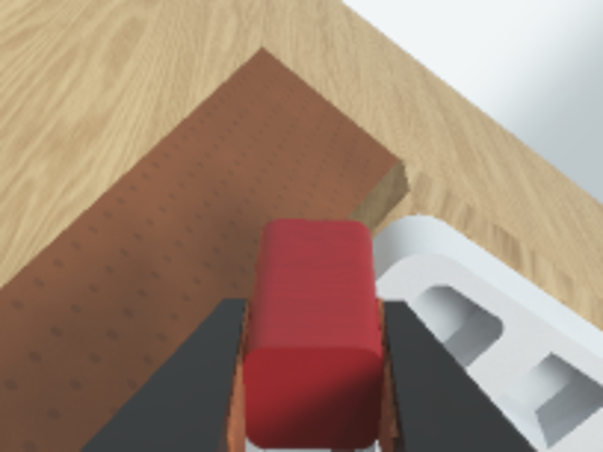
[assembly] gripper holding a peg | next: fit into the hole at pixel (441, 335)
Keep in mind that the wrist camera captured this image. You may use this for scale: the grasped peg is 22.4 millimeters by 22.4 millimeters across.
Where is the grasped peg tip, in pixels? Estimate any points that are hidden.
x=315, y=266

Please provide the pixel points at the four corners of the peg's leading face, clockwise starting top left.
x=259, y=218, x=372, y=220, x=367, y=311, x=261, y=310

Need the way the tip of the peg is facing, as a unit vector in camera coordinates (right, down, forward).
[-0.02, -0.52, 0.85]

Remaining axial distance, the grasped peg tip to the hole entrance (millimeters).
7.6 mm

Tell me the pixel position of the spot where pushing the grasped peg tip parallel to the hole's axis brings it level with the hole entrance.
x=314, y=246

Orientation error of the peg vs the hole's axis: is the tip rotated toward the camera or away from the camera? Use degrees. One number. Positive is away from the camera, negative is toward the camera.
2

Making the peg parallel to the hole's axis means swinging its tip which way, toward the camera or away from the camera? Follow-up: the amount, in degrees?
toward, 2°

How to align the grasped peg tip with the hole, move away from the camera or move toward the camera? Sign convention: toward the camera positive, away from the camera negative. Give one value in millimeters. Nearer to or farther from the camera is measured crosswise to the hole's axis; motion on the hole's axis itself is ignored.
-29.4

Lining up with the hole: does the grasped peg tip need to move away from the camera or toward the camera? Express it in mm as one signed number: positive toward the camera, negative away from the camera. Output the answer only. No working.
-29.4
